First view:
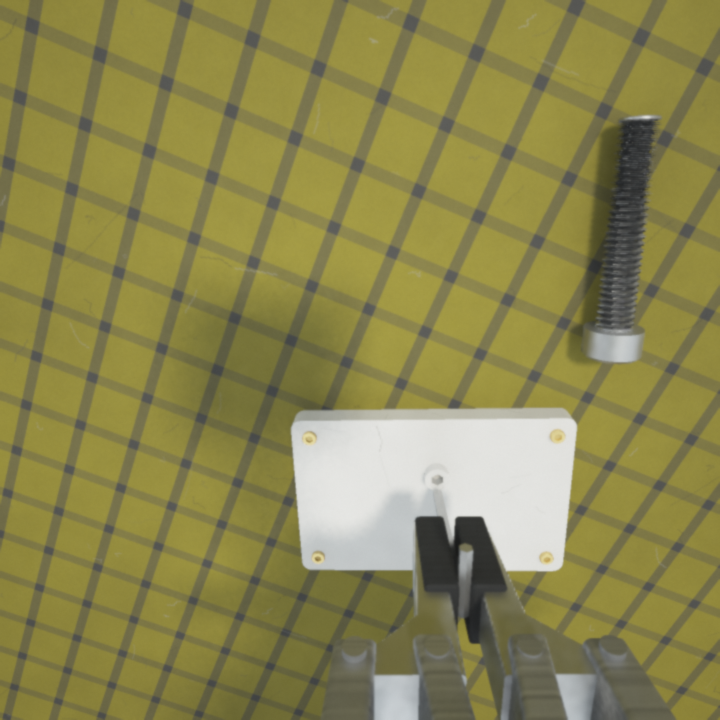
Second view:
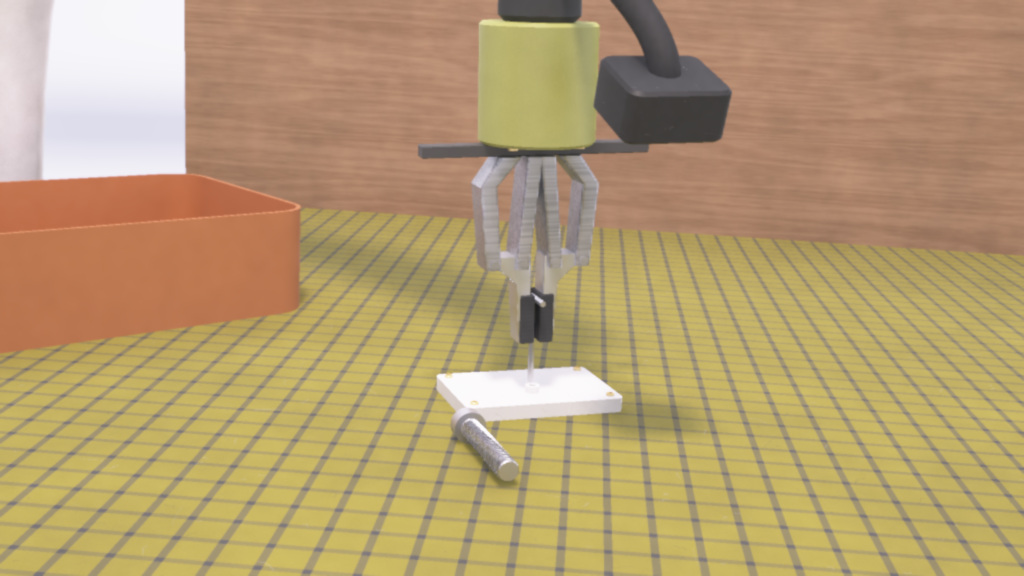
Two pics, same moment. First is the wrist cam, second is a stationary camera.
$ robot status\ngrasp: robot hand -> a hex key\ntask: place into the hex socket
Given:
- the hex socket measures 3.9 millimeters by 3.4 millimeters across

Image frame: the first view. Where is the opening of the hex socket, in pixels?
(437,480)
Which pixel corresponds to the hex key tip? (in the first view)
(437,492)
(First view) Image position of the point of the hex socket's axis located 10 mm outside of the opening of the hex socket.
(440,499)
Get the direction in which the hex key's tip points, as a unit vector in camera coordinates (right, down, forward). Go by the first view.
[0.00, -0.31, 0.95]
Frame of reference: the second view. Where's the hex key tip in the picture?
(530,380)
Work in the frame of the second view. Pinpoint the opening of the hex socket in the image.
(532,385)
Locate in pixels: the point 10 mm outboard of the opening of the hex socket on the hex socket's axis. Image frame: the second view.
(533,366)
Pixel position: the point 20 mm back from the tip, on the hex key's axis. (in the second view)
(531,343)
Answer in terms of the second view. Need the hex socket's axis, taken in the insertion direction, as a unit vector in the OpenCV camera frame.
[-0.05, 0.97, 0.23]
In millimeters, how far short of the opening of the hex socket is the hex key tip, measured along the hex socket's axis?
1 mm
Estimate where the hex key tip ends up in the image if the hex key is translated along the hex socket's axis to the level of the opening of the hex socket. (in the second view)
(530,382)
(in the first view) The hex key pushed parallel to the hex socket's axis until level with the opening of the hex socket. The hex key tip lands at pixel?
(436,490)
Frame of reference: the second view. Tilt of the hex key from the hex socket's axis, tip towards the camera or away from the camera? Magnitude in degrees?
1° away
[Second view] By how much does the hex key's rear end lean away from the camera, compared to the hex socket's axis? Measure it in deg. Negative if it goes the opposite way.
-1
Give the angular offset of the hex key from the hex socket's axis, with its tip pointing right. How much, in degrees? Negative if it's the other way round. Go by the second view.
2
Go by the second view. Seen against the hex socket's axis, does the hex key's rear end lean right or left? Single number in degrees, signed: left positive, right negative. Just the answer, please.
2
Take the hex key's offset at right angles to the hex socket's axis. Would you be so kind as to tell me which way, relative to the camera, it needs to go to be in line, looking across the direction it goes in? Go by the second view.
Toward the camera
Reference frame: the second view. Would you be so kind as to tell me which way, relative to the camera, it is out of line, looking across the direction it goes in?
Away from the camera
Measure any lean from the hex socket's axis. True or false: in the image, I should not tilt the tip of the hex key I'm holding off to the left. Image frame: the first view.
True
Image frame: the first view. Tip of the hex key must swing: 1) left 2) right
2
